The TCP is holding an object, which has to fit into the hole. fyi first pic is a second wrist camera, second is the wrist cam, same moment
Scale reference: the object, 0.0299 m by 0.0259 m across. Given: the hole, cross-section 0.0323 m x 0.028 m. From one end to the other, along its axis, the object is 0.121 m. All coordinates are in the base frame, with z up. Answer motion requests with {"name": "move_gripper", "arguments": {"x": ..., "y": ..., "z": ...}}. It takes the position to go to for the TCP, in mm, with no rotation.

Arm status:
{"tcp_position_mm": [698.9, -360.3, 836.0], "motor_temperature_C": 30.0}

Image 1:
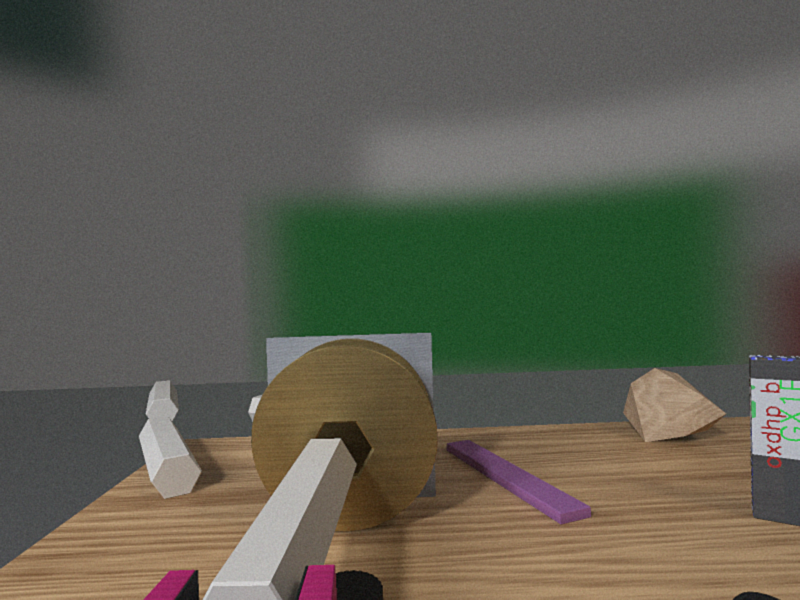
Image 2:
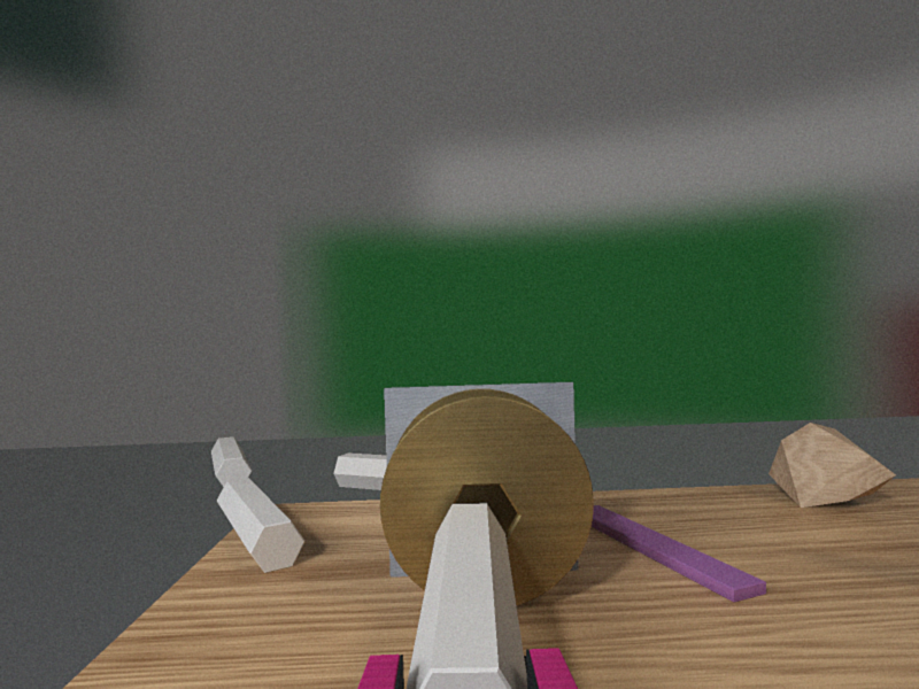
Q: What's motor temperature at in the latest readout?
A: 30.0 C
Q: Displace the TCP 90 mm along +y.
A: {"name": "move_gripper", "arguments": {"x": 698.9, "y": -270.3, "z": 836.0}}
